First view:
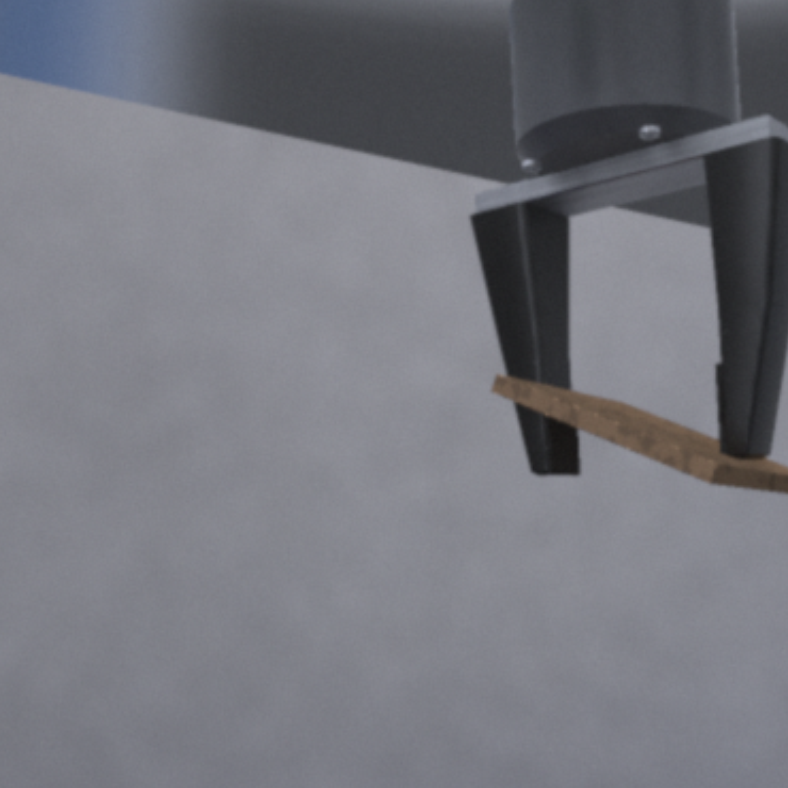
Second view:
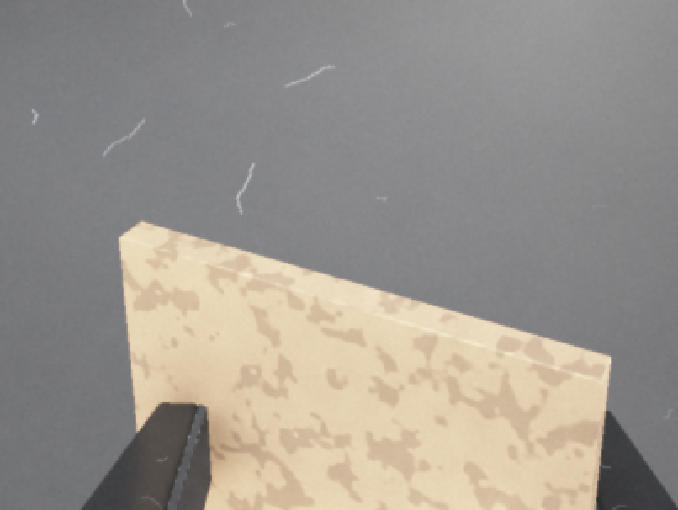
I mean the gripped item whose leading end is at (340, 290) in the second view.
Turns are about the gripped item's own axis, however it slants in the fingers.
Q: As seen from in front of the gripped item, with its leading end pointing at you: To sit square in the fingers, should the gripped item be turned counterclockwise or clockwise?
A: Counterclockwise
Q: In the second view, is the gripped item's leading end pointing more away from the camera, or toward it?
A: Toward
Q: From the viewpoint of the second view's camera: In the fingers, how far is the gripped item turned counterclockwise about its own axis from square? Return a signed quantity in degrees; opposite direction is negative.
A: -24
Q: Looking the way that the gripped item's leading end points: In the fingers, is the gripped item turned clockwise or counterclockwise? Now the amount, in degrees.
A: Counterclockwise, 24°
